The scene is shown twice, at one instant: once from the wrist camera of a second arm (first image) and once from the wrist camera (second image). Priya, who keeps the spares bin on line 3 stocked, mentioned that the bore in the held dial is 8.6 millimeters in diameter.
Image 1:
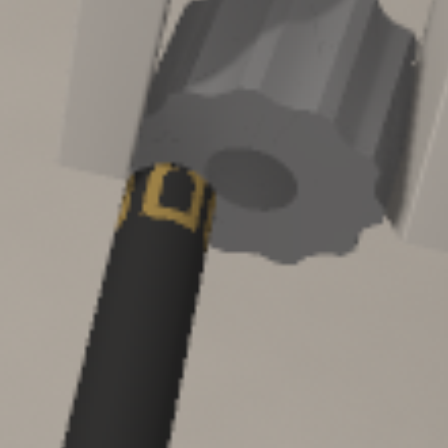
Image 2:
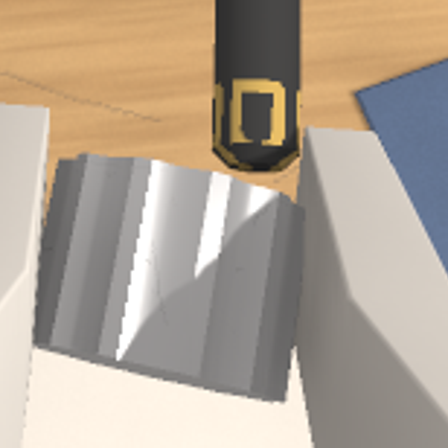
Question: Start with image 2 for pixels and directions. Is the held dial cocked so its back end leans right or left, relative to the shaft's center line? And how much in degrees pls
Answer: Left, 8°
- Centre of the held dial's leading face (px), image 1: (250, 179)
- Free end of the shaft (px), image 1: (173, 181)
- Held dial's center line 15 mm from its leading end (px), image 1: (291, 71)
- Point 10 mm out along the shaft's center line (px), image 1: (190, 103)
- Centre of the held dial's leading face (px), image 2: (182, 188)
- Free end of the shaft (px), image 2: (255, 167)
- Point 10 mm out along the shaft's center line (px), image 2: (253, 276)
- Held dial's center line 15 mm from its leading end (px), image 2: (153, 351)
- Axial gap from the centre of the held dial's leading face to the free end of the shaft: 2.5 mm
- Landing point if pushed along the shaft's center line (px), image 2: (183, 162)
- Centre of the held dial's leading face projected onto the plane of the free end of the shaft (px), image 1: (246, 200)
